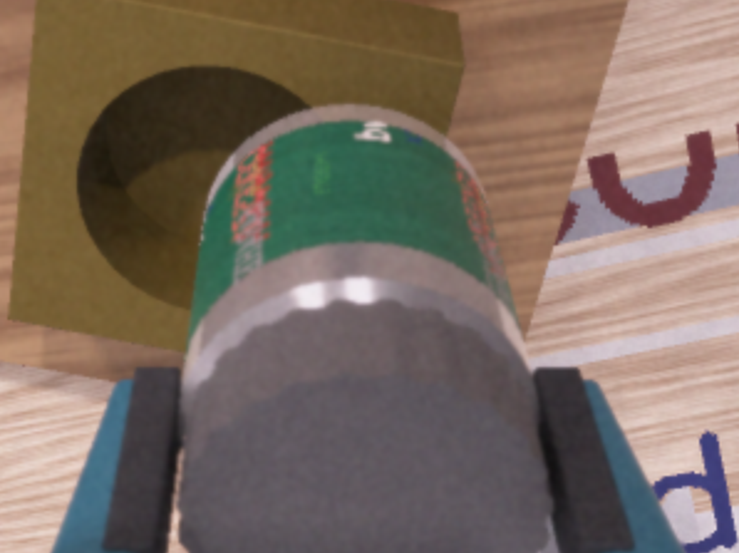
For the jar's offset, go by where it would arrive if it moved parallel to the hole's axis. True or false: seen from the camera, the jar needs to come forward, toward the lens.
False

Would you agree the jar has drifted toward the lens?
Yes

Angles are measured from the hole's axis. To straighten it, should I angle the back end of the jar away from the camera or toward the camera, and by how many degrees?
Toward the camera, 3 degrees

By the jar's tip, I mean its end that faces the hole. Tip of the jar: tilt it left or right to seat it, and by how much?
Right by 5°

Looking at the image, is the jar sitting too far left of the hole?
No

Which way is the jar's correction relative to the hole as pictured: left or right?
Left
